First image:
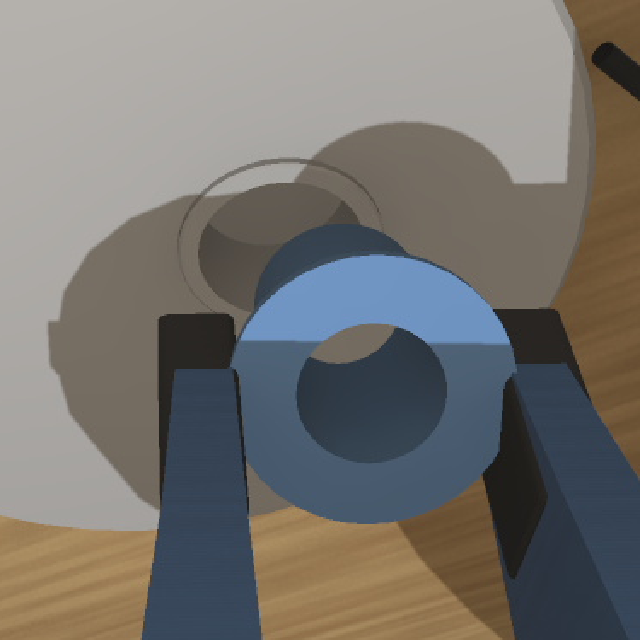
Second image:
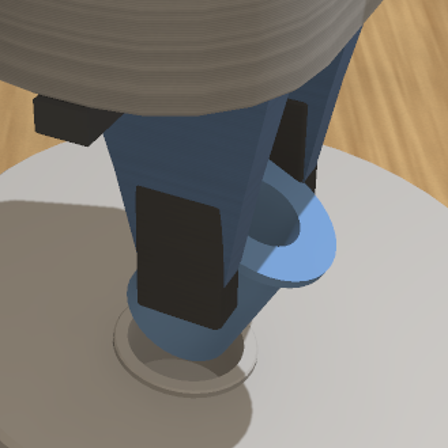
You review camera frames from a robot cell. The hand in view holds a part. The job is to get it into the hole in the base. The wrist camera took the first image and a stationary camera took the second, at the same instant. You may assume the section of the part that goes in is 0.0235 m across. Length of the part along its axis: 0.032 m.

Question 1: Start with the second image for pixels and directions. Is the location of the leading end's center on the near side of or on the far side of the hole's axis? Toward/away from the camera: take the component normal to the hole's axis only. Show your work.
The second image: leading end at (180, 310), hole at (185, 338)
The first image: leading end at (339, 306), hole at (281, 251)
Let g be the gap along the axis, d the offset away from the second image's camera, and s the offset to the right in the second image
s ≈ -1.9 mm
In the second image it looks 5.3 mm out along the axis: 0.73 g + 0.68 d = 5.3
In the first image it looks 6.7 mm across the axis (right is positive): -0.98 d - 0.17 s = 6.7
Solving: g = 13.3 mm, d = -6.5 mm
Final answer: Near side

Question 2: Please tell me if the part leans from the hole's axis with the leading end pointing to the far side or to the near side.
Far side

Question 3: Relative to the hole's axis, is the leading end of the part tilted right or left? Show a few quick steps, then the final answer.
Leading end at (180, 310)
30 mm back along its center line: (255, 217)
If it were straight, that would be at (196, 190)
The difference has a component of 61.7 px right
At about 5.49 px/mm, that's 61.7 / 5.49 = 11.2 mm
Its rear end leans asin(11.2 / 30) = 22° that way, so its leading end points left
Final answer: Left
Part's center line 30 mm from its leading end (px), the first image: (369, 387)
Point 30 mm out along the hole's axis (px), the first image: (304, 396)
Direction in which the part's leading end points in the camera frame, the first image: [0.04, -0.28, 0.96]
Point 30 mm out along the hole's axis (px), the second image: (202, 226)
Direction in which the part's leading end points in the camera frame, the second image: [-0.40, 0.67, 0.63]
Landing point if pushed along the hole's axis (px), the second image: (173, 358)
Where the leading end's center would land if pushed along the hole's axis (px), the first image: (327, 248)
